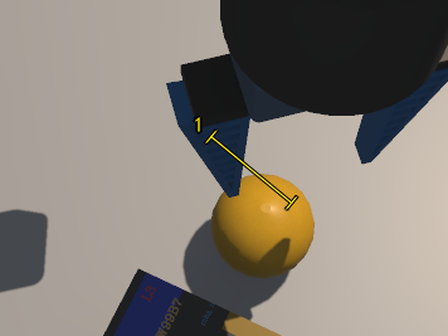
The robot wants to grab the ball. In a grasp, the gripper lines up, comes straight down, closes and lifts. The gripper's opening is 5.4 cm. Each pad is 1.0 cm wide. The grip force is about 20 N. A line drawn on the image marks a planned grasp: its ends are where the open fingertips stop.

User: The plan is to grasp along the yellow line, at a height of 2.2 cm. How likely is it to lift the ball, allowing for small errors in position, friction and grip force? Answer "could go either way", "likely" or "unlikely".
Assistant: unlikely
